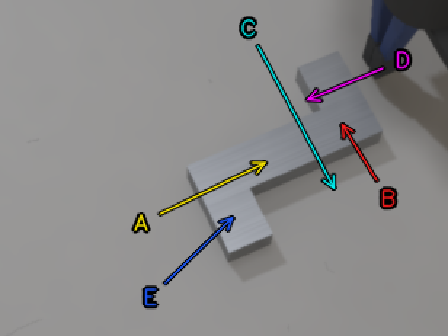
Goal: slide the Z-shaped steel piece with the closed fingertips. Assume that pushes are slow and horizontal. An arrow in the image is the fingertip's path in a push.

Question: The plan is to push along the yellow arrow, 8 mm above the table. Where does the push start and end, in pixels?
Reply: From (160, 214) to (264, 163)

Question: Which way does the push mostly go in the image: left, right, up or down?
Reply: right

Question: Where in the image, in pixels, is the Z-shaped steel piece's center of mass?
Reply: (284, 154)

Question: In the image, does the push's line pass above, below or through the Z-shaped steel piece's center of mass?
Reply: Through it

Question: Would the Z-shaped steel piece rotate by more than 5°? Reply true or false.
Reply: false
